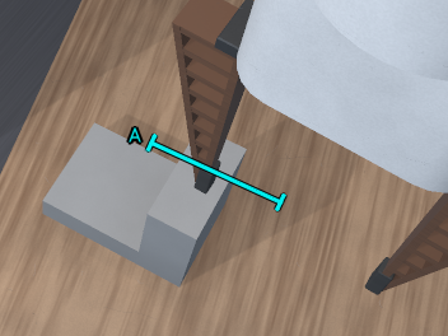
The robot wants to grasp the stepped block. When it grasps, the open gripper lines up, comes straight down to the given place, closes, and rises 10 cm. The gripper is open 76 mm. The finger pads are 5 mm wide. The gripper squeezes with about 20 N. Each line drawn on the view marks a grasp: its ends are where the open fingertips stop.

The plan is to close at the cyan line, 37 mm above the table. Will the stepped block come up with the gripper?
Yes.
